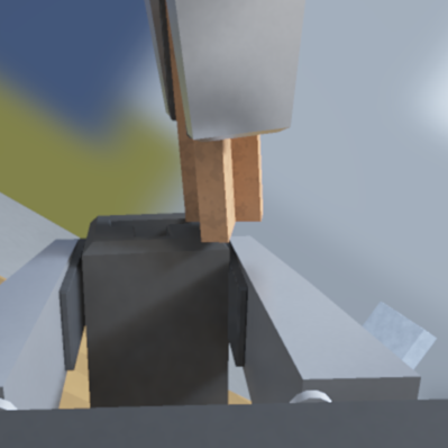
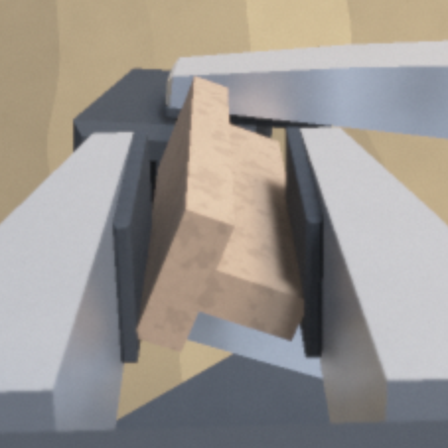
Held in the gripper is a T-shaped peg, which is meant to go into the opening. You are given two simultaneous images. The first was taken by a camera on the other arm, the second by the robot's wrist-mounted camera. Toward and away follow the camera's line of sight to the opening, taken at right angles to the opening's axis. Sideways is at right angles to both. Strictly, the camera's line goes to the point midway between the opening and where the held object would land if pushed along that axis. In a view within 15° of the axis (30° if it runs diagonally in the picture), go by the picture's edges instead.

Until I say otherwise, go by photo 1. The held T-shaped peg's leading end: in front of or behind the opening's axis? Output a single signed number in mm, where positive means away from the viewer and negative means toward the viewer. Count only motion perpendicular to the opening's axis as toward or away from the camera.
-8.0
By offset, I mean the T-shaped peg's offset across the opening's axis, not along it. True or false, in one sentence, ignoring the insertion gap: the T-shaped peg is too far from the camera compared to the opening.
False, it is not too far from the camera.
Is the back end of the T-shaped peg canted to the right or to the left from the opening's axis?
Left
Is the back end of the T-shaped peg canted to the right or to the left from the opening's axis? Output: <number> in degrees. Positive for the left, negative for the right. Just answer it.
4
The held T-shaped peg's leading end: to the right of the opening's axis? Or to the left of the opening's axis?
Right
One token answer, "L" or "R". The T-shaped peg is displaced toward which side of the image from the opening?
R
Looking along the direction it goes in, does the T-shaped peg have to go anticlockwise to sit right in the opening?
Yes
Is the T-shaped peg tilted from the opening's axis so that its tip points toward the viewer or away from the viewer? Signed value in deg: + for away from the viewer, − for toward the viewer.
8
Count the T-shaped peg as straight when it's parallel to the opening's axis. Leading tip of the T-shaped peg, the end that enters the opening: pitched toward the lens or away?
Away
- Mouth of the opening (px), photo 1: (150, 226)
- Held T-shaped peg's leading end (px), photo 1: (221, 226)
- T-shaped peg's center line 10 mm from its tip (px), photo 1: (218, 182)
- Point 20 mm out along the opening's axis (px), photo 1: (148, 139)
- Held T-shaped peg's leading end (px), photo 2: (224, 139)
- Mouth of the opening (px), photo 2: (165, 217)
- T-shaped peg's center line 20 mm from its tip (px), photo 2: (226, 190)
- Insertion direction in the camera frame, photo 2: [0.11, -0.20, 0.97]
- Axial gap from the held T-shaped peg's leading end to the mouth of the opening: 1.6 mm
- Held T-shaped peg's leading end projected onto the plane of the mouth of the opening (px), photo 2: (225, 136)
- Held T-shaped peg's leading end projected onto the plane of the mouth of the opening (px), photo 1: (221, 233)
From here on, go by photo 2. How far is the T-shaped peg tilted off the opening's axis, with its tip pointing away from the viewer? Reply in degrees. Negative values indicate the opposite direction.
-2
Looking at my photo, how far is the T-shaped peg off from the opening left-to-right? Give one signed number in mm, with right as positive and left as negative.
+3.1 mm
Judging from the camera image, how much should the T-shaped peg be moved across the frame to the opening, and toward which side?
3.1 mm toward the left
